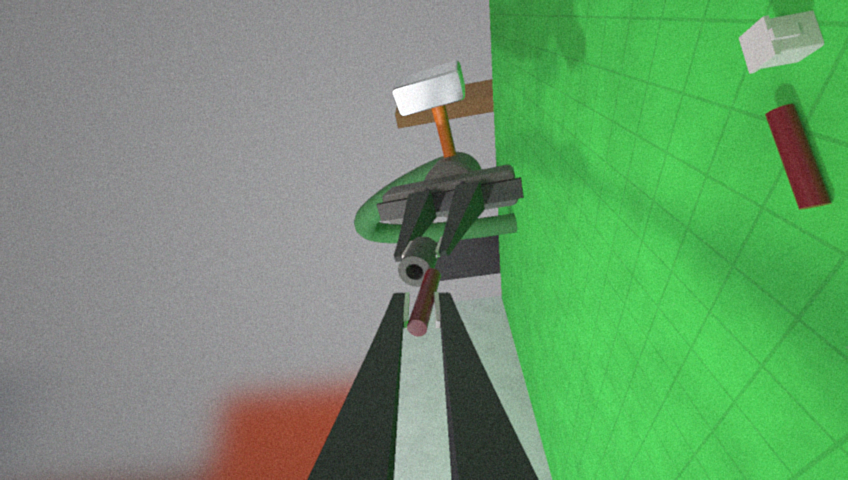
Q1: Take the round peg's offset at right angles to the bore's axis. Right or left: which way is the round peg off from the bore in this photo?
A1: It's off to the right.
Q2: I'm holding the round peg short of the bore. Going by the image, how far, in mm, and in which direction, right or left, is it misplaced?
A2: 10 mm, right
